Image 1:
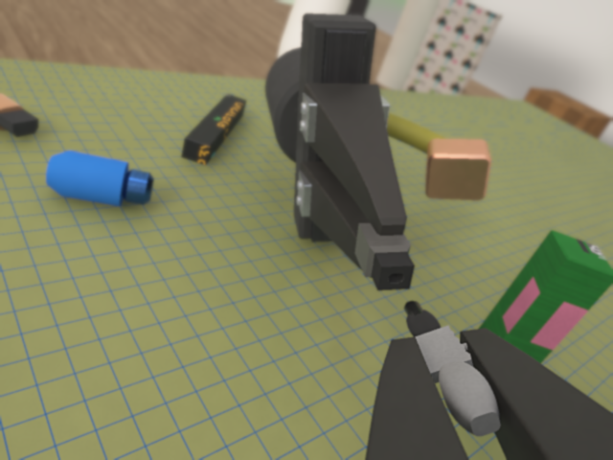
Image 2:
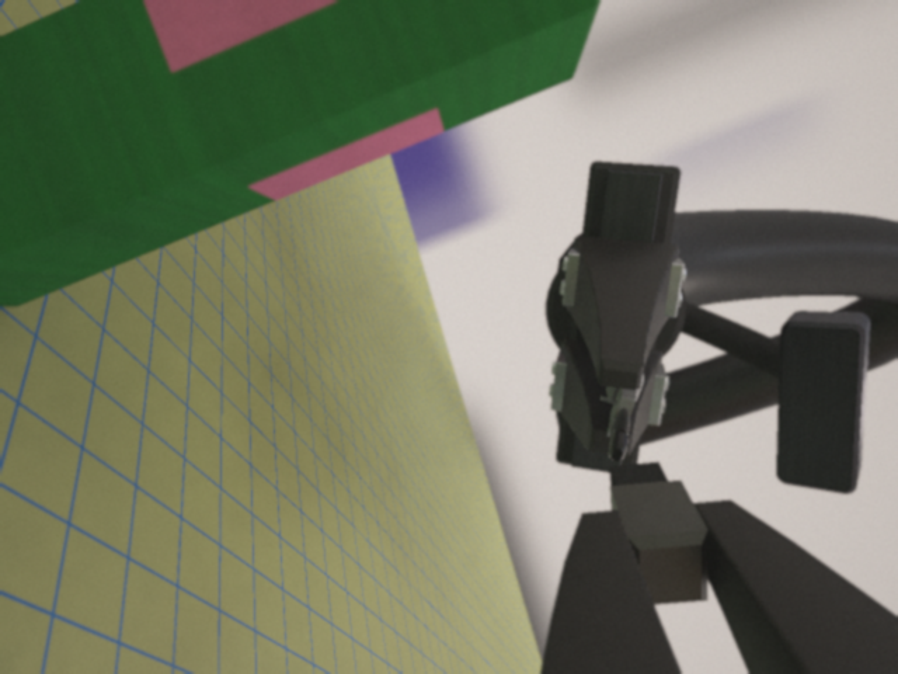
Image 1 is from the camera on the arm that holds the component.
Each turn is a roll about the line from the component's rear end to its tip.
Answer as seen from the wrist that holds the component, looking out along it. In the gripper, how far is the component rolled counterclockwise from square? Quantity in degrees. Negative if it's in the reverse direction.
11

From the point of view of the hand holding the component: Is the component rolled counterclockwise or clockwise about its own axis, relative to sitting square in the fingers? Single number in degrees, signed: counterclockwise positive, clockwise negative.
11

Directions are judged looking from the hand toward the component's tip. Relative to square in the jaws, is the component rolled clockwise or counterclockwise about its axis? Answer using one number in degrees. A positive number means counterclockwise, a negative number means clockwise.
11

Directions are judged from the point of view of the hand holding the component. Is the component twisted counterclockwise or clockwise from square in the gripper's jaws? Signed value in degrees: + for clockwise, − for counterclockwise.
-11

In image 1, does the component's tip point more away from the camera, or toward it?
away
